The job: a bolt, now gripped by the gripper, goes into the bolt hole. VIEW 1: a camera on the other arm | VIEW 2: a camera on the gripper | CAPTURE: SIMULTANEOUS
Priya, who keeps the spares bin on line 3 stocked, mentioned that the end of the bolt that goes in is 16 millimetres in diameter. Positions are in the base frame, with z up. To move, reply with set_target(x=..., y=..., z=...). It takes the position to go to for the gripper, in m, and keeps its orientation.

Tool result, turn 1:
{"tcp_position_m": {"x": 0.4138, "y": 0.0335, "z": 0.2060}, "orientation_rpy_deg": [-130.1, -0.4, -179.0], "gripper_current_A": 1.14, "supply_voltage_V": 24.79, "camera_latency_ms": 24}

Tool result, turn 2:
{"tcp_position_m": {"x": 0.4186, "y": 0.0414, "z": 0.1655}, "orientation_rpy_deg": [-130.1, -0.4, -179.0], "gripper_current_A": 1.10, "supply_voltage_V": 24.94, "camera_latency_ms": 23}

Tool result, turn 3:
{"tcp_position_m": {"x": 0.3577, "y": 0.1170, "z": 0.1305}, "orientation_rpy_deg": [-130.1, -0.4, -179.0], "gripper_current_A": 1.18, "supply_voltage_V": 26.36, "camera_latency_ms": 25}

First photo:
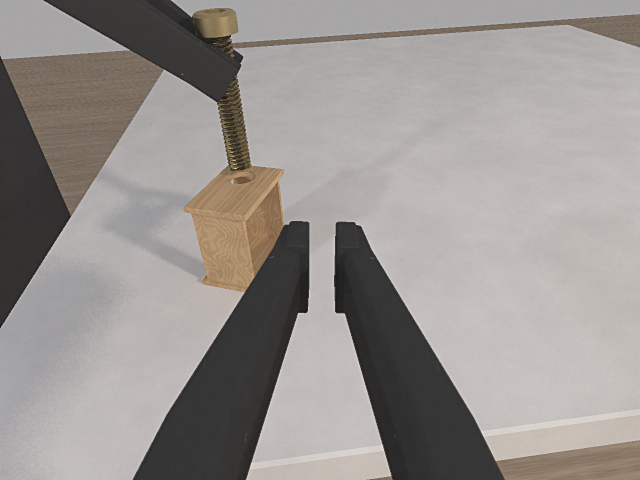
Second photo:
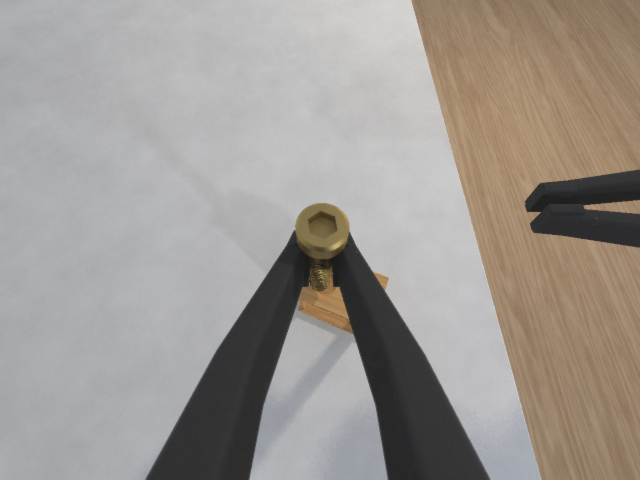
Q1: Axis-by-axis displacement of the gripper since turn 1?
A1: {"x": -0.0561, "y": 0.0835, "z": -0.0755}
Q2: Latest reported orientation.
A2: [-130.1, -0.4, -179.0]
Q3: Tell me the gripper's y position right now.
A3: 0.1170
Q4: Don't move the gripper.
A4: set_target(x=0.3577, y=0.1170, z=0.1305)
